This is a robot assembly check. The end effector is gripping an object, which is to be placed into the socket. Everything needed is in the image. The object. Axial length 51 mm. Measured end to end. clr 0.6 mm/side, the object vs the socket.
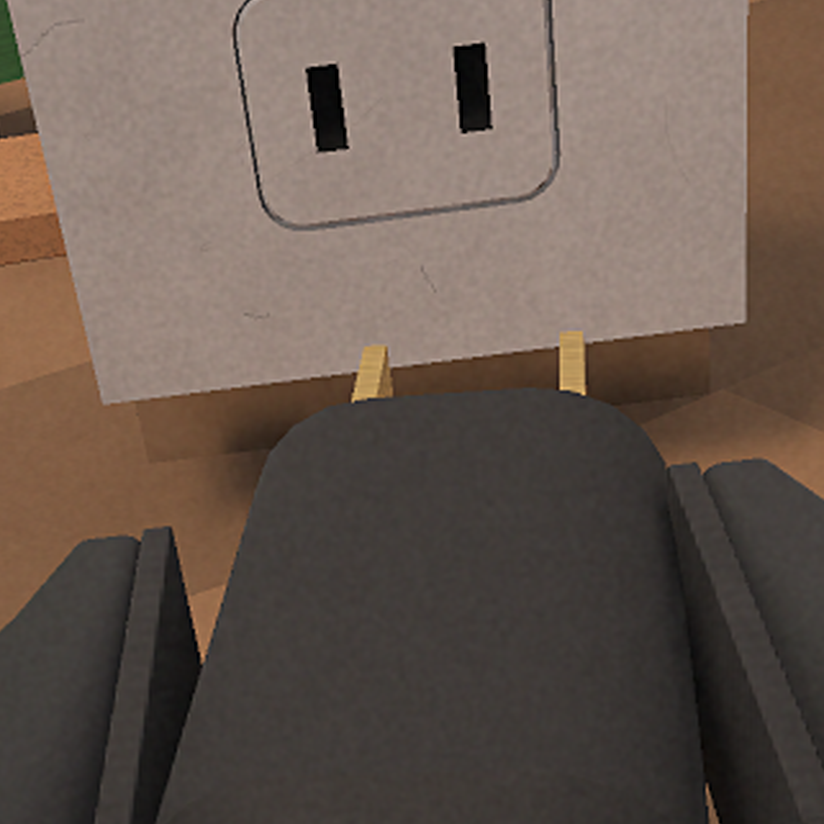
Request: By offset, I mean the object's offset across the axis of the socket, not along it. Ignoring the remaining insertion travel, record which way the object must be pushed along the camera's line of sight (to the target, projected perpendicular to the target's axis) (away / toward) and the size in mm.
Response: Toward, 6.2 mm

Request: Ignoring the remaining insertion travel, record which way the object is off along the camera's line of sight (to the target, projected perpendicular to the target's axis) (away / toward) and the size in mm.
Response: Away, 6.2 mm

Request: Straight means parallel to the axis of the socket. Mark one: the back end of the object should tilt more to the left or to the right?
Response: right

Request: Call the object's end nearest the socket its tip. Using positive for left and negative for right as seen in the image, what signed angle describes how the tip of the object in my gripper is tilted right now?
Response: -7°

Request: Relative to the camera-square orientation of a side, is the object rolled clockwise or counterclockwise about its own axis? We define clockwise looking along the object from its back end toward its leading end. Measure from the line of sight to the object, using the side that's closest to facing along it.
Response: counterclockwise

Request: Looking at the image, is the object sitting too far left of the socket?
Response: No
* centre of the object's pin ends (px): (476, 379)
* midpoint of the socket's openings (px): (399, 98)
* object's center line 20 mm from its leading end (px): (461, 544)
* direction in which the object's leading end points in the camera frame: [0.13, -0.55, 0.82]

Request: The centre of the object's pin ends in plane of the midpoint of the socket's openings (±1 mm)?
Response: no
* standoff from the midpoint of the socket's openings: 0.0428 m
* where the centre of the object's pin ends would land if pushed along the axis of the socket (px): (433, 162)
